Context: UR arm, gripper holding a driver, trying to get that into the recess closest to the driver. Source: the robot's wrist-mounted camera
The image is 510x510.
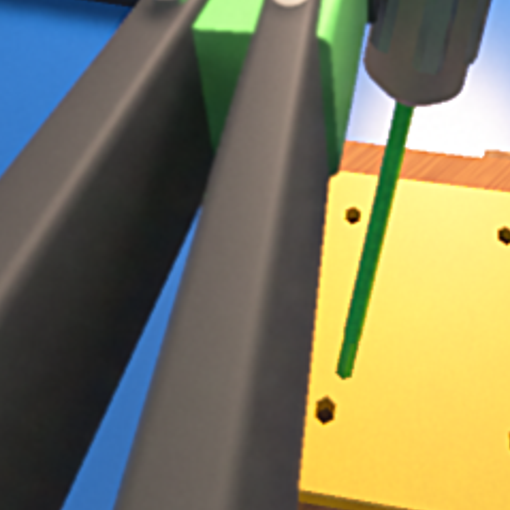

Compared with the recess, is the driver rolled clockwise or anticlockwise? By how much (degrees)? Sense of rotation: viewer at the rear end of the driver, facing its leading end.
Unclear from this view: probably between 16 degrees clockwise and 12 degrees anticlockwise. A closer look or another angle would help.
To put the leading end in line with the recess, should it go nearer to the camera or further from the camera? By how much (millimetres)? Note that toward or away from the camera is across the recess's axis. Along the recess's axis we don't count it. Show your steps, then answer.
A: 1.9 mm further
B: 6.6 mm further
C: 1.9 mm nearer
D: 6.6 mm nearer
Leading end at (343, 370), recess at (325, 410)
Gap along the axis ≈ 19.8 mm
Pushed straight in, it lands at (343, 420)
Its miss has a component of 10.9 px nearer to the camera
Scale that way ≈ 5.72 px/mm
Offset = 10.9 / 5.72 = 1.9 mm
So: A
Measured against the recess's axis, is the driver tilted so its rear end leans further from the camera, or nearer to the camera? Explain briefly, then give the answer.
Leading end at (343, 370)
50 mm back along its center line: (389, 172)
If it were straight, that would be at (344, 216)
The difference has a component of 47.0 px further from the camera
At about 5.18 px/mm, that's 47.0 / 5.18 = 9.1 mm
Its rear end leans asin(9.1 / 50) = 10° that way, so its leading end points nearer to the camera
So: Further
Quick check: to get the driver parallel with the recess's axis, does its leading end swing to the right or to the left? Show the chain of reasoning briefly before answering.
Leading end at (343, 370)
50 mm back along its center line: (389, 172)
If it were straight, that would be at (344, 216)
The difference has a component of 48.4 px to the right
At about 5.28 px/mm, that's 48.4 / 5.28 = 9.2 mm
Its rear end leans asin(9.2 / 50) = 11° that way, so its leading end points to the left
So: Right
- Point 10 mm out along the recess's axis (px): (324, 386)
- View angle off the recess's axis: 23 degrees
